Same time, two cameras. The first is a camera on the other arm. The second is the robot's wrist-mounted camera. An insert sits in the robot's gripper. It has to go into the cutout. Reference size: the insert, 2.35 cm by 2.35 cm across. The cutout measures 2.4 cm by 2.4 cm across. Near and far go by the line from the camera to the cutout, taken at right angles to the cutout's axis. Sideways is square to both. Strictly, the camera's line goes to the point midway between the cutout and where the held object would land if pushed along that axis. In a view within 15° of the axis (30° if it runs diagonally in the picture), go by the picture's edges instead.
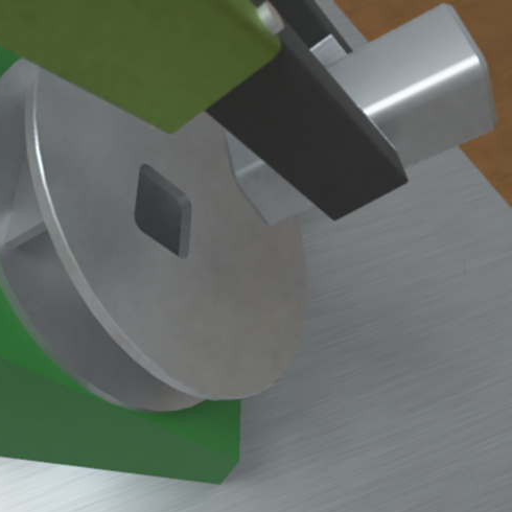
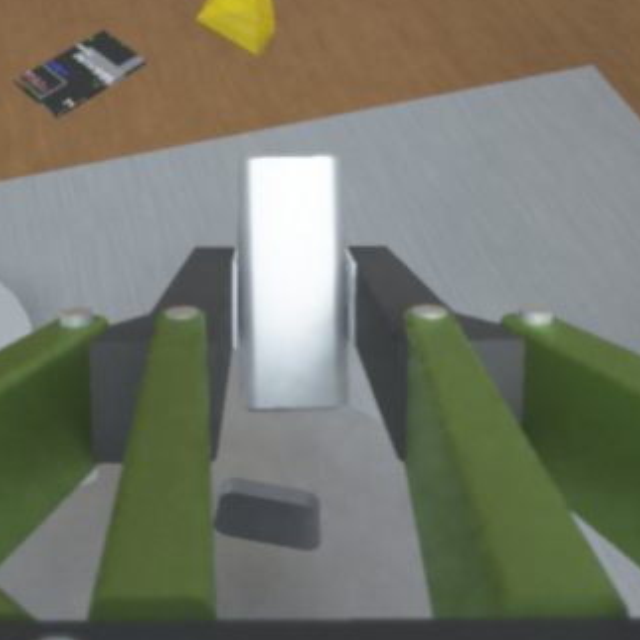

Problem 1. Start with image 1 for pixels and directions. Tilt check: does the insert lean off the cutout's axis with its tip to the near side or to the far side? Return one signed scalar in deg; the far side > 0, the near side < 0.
-16

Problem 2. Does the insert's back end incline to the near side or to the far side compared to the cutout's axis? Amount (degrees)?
Far side, 16°

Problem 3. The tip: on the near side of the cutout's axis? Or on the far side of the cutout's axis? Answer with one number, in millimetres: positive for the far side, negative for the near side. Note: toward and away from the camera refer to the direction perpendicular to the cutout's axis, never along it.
-1

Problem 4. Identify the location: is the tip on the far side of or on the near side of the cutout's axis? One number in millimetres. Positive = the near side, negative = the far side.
1

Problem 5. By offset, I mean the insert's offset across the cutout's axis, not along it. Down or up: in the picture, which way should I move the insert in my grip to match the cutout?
up

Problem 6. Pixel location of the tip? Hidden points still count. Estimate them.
[243, 175]

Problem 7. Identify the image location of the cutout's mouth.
[164, 211]

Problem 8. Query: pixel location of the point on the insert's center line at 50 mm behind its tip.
[449, 76]

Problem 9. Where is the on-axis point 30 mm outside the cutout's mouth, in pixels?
[251, 169]

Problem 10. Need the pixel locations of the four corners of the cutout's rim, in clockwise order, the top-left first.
[140, 158], [192, 199], [188, 263], [132, 225]

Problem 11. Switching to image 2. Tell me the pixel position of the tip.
[293, 400]

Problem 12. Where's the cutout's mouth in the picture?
[268, 511]

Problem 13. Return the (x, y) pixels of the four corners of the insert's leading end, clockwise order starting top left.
[247, 391], [335, 389], [345, 410], [246, 412]

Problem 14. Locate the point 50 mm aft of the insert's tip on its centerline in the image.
[288, 180]

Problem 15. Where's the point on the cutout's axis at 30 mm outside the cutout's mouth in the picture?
[290, 389]

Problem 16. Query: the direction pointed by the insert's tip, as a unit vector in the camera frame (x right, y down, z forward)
[0.02, 1.00, -0.07]

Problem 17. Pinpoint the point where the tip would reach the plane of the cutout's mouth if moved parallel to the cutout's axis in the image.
[273, 512]

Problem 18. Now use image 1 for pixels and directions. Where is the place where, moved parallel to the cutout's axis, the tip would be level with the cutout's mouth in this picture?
[164, 214]
